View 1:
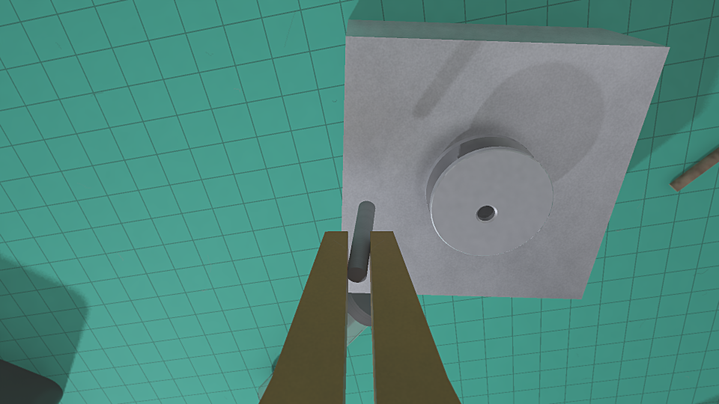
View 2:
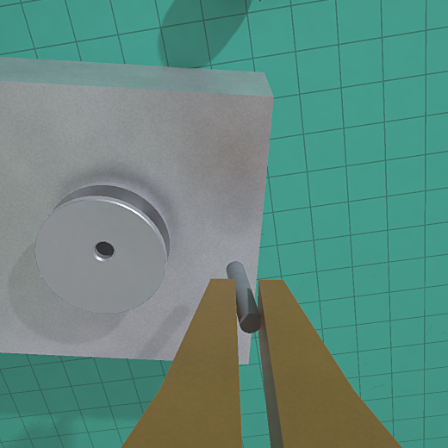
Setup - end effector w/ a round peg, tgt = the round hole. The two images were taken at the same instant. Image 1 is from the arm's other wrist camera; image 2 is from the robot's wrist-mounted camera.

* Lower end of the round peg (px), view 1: x=366, y=207
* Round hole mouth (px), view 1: x=486, y=214
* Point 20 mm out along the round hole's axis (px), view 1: x=502, y=245
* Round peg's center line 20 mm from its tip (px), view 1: x=361, y=243
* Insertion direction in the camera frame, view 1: [0.01, -0.48, 0.88]
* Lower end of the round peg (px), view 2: x=235, y=269
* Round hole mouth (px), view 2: x=103, y=251
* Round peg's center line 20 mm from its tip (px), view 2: x=243, y=298
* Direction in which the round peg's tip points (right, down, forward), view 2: [-0.10, -0.33, 0.94]
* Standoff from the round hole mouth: 2.8 mm
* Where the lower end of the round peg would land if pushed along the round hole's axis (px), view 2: x=235, y=265
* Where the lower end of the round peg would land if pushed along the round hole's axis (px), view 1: x=366, y=204
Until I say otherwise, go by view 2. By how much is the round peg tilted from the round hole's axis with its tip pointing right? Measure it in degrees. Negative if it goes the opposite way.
-5
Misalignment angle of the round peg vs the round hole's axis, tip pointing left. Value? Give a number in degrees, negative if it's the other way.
5
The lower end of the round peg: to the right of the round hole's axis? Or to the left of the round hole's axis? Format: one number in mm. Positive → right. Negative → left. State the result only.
43.2
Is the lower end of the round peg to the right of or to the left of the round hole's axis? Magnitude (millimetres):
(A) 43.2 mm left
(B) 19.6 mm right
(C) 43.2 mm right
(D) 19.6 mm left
C
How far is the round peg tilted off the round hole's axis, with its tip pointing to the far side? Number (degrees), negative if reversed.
7
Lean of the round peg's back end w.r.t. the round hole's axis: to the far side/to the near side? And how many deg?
Near side, 7°
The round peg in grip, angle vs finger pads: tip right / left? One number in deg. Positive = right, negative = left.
-6
